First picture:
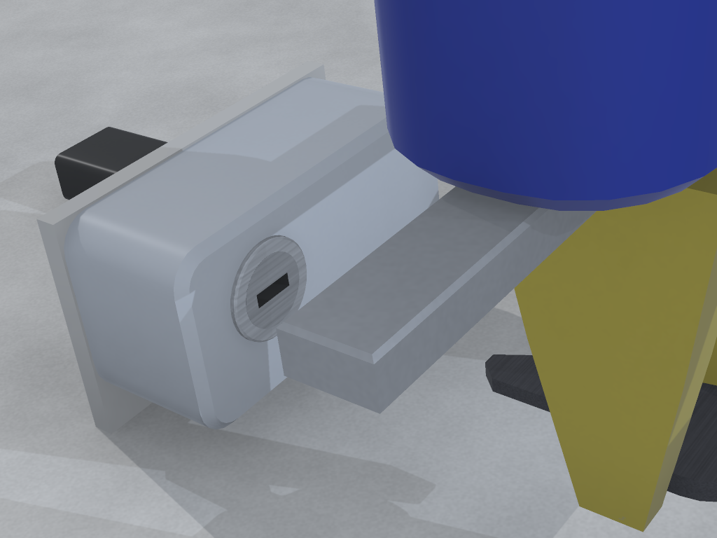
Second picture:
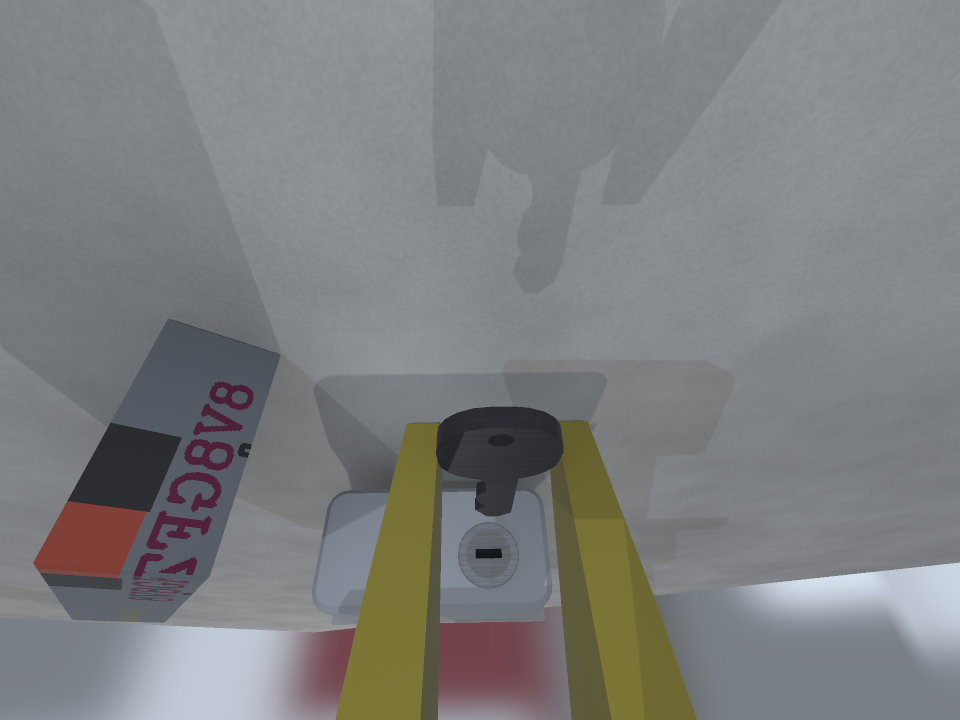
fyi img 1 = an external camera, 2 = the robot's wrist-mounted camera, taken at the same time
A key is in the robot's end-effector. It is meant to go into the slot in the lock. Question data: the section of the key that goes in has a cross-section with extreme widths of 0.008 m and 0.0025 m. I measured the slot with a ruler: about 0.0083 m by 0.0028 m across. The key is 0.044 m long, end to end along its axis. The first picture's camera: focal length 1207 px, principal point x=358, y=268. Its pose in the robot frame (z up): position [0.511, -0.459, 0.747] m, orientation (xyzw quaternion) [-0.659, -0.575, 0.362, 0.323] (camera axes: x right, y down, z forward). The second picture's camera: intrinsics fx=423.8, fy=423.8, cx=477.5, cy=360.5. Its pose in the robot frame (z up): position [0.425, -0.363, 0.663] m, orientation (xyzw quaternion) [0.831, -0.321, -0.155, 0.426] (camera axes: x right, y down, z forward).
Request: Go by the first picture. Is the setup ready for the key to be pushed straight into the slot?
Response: Yes. It's lined up and straight, so guide it straight in.

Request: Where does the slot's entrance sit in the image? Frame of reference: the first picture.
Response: x=273, y=290

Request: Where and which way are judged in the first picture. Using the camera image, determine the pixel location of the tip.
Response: x=489, y=364

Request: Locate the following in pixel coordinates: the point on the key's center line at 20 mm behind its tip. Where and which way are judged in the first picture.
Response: x=607, y=406

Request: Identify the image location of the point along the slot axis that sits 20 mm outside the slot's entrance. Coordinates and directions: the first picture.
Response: x=364, y=321

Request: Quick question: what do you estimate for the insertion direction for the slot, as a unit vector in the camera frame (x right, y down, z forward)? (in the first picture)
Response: [-0.79, -0.25, 0.56]

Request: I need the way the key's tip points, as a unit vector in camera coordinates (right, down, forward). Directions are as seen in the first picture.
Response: [-0.79, -0.25, 0.56]

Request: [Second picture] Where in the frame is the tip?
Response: x=492, y=510

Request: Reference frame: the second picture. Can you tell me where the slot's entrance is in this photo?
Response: x=488, y=553

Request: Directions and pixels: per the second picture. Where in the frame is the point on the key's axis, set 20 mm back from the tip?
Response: x=495, y=479

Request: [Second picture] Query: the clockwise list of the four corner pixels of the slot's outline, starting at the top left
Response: x=475, y=549, x=501, y=548, x=501, y=558, x=475, y=558

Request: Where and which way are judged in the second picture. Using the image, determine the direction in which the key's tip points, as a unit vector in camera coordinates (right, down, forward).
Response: [0.00, 0.59, 0.81]

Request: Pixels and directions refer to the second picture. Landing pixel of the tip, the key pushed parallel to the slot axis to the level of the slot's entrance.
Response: x=488, y=553

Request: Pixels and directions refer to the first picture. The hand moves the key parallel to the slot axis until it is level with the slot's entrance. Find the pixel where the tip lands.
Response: x=273, y=289
